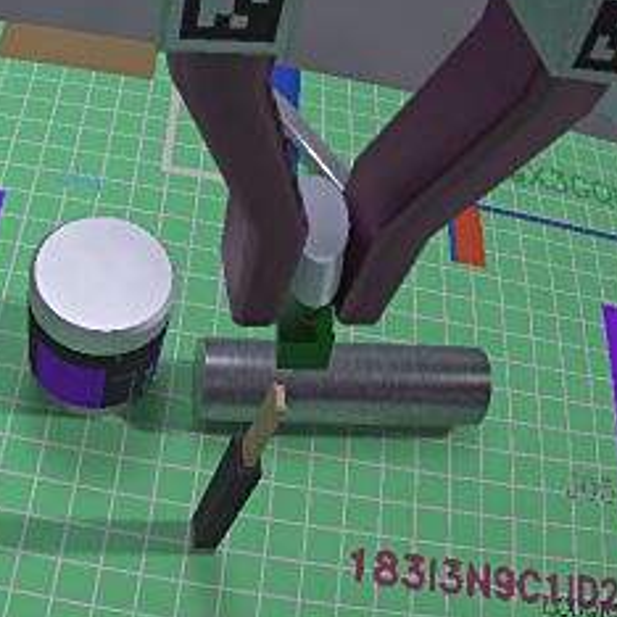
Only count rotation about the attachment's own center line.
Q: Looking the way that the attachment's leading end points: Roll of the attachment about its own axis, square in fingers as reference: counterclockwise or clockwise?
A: Clockwise

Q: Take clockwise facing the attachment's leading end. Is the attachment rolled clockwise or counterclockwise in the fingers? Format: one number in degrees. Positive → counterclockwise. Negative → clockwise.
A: 8
